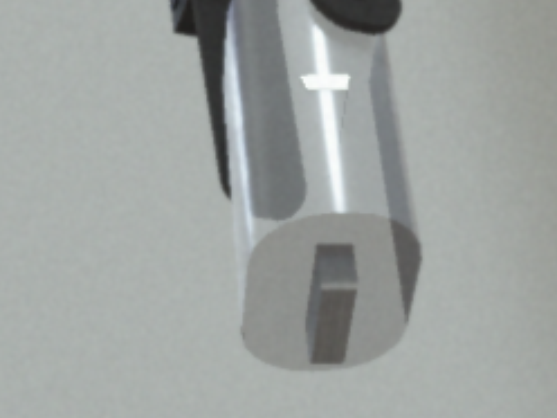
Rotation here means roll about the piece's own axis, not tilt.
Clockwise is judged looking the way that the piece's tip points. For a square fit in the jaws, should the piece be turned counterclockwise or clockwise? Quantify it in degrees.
Counterclockwise, 17°
